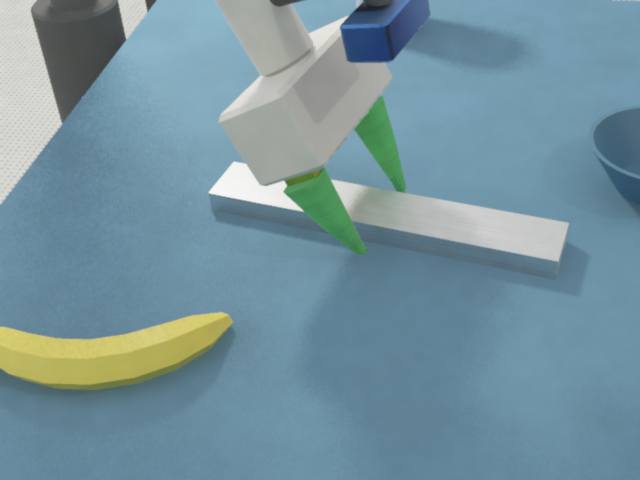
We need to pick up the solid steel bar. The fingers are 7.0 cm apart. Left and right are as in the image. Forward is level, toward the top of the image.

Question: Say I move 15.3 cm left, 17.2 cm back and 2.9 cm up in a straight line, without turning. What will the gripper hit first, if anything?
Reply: The solid steel bar
